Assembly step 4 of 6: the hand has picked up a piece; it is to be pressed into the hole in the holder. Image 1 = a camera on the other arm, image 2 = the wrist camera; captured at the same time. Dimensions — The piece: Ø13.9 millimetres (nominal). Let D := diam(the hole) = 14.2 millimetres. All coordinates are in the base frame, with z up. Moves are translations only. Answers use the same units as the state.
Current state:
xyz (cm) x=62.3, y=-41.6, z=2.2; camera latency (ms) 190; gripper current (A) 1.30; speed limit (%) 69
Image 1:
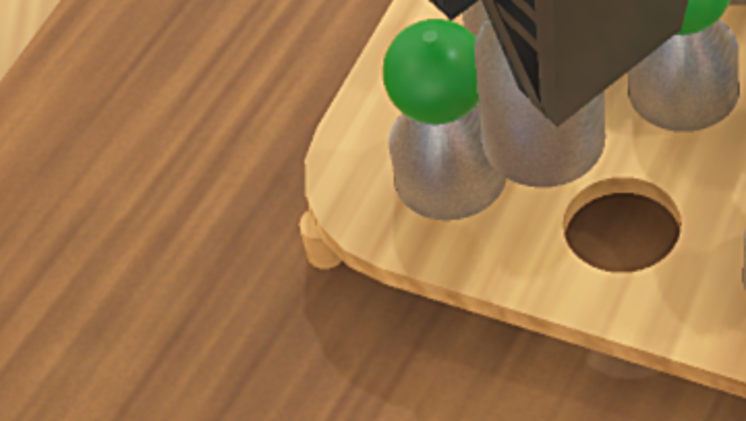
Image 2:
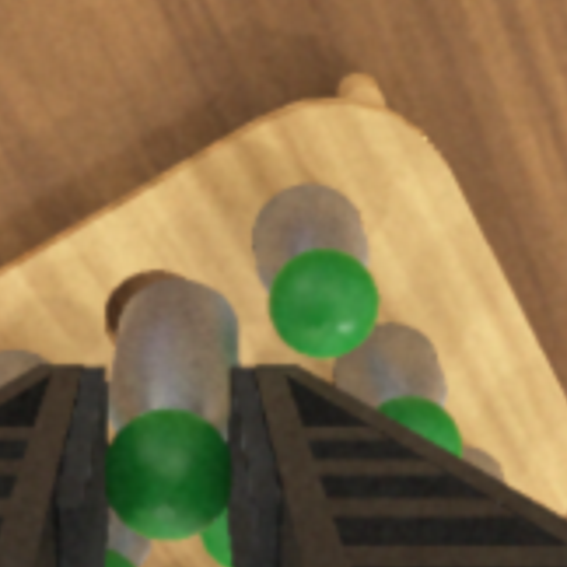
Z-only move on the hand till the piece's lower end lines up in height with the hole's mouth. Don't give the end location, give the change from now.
x=0.0, y=0.0, z=-1.9
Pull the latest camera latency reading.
190 ms
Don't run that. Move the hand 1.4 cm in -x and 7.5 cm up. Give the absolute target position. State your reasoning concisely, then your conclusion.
Now at x=62.3, y=-41.6, z=2.2
Move by x=-1.4, y=0.0, z=7.5
x: 62.3 - 1.4 = 60.9
y: -41.6 + 0.0 = -41.6
z: 2.2 + 7.5 = 9.7
Answer: x=60.9, y=-41.6, z=9.7
